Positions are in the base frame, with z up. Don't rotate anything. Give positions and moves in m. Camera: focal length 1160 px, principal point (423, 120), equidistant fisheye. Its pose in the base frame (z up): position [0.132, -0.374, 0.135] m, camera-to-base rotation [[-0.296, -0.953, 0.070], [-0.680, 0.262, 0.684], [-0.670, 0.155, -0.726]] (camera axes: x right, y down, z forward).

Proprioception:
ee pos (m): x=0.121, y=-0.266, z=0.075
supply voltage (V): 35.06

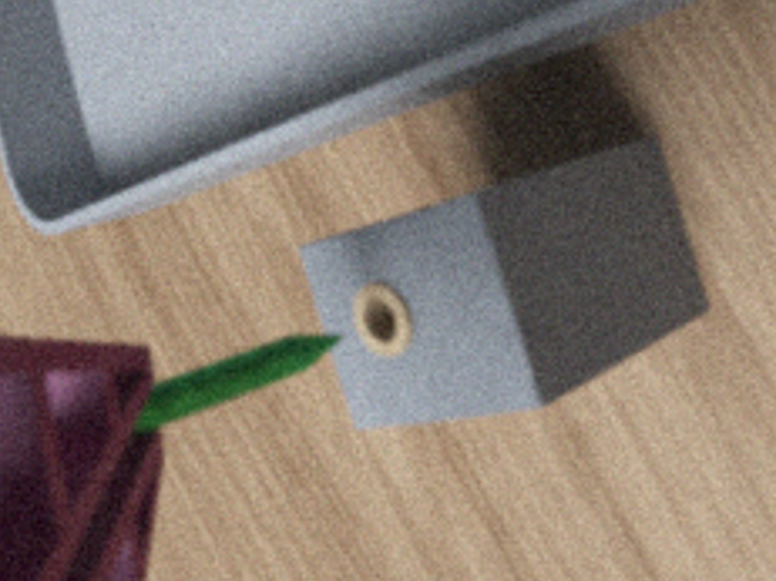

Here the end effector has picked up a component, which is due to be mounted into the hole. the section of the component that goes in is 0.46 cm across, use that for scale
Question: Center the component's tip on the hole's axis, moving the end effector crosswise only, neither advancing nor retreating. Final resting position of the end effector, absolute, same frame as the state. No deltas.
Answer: x=0.121, y=-0.266, z=0.075
